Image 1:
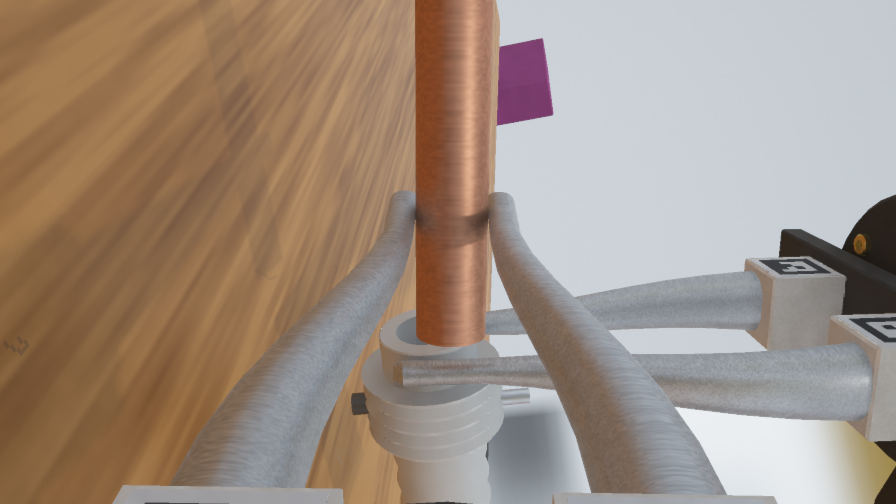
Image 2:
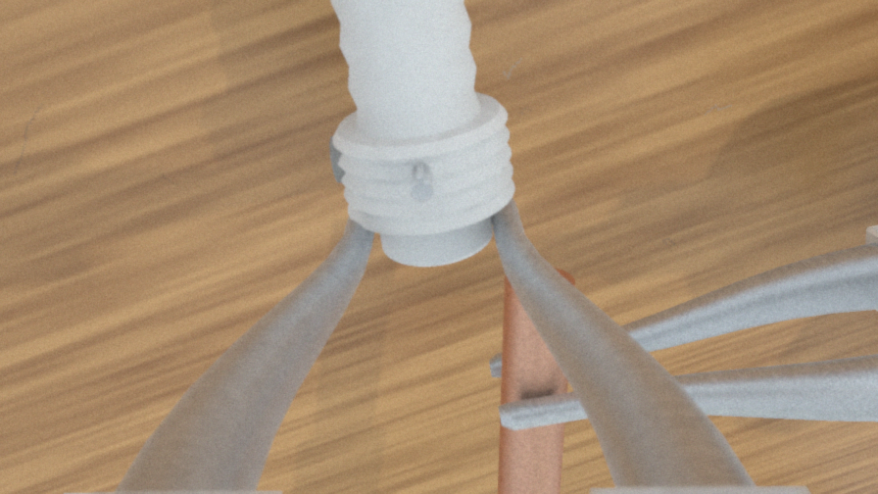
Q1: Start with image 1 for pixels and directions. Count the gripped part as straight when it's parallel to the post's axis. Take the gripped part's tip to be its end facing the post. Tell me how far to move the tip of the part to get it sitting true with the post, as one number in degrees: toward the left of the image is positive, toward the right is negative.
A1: -6°
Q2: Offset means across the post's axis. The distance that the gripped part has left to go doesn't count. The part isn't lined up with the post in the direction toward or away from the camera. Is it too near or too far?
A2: Too far
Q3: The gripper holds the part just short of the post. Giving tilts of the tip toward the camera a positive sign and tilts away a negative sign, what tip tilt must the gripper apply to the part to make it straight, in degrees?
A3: -8°
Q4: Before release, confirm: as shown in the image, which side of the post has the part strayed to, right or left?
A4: Left
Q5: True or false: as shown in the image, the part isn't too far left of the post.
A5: False
